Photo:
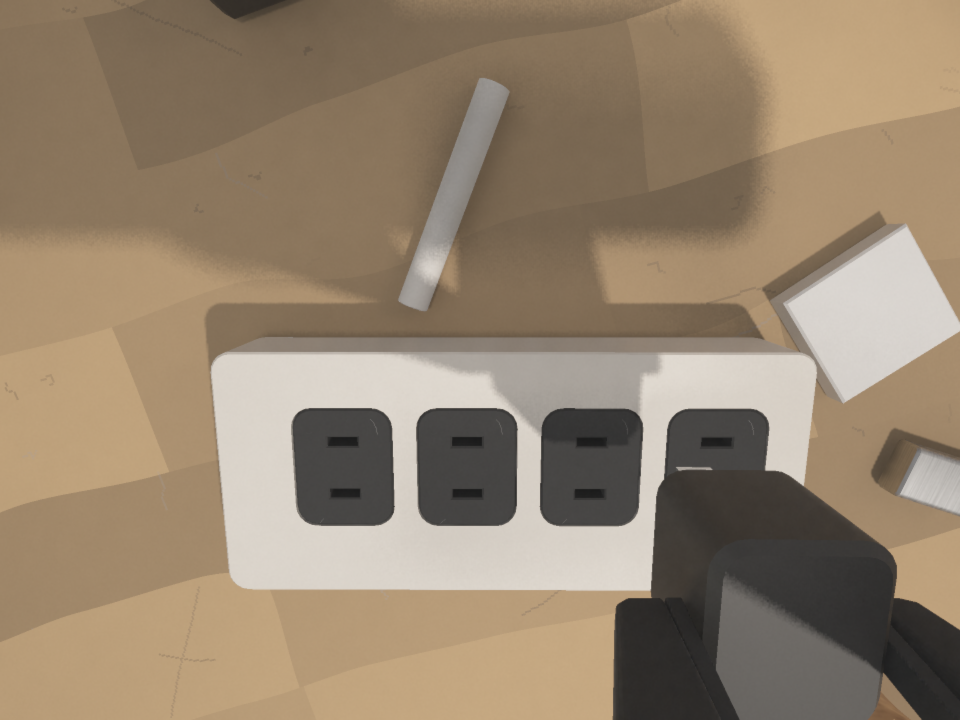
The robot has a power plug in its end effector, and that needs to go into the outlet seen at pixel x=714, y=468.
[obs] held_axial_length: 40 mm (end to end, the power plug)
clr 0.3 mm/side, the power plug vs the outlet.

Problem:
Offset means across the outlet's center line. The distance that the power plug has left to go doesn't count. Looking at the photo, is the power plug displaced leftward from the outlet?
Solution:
Yes
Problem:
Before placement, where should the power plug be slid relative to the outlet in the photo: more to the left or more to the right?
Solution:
It should be slid more to the right.
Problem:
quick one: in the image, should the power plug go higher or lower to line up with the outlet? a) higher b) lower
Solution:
b
